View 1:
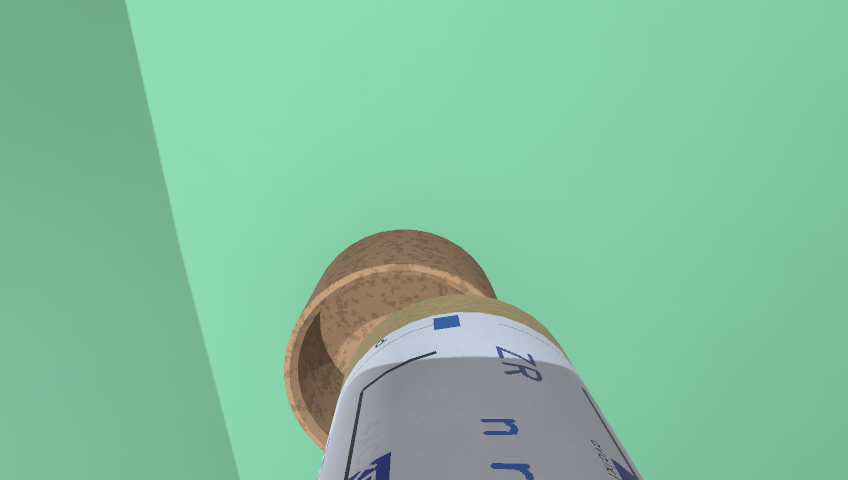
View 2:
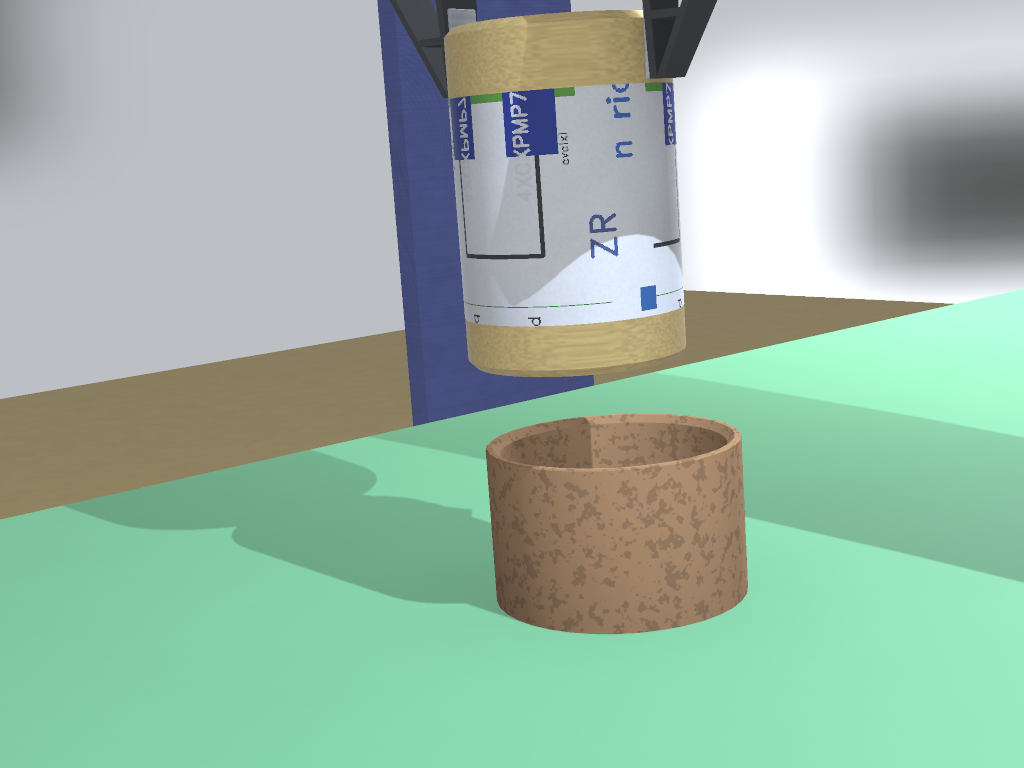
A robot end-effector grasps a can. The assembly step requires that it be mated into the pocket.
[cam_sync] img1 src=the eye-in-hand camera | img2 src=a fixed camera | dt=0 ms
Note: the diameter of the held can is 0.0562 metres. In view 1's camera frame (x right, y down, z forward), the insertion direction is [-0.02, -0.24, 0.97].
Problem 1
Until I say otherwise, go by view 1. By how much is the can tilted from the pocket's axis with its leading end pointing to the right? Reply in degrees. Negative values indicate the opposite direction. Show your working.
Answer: Leading end at [457, 400]
20 mm back along its center line: [465, 452]
If it were straight, that would be at [465, 452]
The difference has a component of 0.0 px to the right
At about 4.85 px/mm, that's 0.0 / 4.85 = 0.0 mm
Its back end leans asin(0.0 / 20) = 0° that way
So: 0

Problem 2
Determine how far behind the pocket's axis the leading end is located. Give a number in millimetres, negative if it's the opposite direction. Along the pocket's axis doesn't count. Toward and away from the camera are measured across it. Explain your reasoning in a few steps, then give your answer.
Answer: View 1: leading end at [457, 400], pocket at [402, 377]
View 2: leading end at [577, 358], pocket at [612, 439]
Let g be the gap along the axis, d the offset away from view 1's camera, and s the offset to the right in view 1
s ≈ 14.4 mm
In view 1 it looks 5.0 mm out along the axis: 0.48 g + 0.87 d - 0.08 s = 5.0
In view 2 it looks 21.2 mm out along the axis: 0.98 g + 0.17 d - 0.13 s = 21.2
Solving: g = 24.7 mm, d = -6.5 mm
So: -6.5

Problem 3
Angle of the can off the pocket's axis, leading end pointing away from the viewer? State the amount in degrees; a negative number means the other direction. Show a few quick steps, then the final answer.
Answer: If it were straight, the can would be seen about 31° from end-on
It's seen about 31° from end-on
Its back end leans 31 - 31 = 0°
So: 0
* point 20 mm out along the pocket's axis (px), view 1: [400, 416]
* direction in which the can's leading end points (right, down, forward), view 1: [-0.02, -0.24, 0.97]
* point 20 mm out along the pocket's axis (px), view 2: [608, 366]
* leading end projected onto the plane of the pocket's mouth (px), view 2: [583, 452]
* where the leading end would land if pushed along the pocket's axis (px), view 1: [450, 354]

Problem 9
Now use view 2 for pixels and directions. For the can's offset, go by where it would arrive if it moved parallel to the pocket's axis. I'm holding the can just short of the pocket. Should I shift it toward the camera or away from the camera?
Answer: I should shift it away from the camera.

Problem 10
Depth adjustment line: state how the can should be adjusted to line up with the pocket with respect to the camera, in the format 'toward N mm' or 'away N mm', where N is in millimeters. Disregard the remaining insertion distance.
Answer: away 13.7 mm
